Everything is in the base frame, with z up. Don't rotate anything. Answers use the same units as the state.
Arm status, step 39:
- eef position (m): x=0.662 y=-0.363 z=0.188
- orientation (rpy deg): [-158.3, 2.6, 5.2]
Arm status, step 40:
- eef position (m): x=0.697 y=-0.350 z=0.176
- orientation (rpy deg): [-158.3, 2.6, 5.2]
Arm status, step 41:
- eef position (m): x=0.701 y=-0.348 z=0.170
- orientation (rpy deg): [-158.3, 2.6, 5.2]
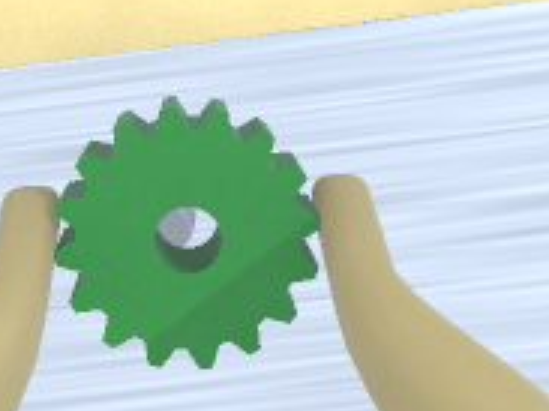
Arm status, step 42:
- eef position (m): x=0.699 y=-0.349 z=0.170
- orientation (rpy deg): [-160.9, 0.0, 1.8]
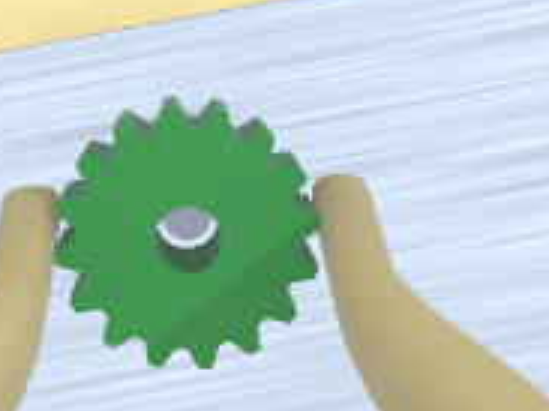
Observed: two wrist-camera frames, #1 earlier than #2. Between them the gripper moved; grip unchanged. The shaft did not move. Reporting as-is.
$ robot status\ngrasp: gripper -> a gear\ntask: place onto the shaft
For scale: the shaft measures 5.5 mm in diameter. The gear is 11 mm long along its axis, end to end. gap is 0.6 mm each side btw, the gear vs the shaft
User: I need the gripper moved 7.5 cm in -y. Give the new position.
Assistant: x=0.699 y=-0.424 z=0.170
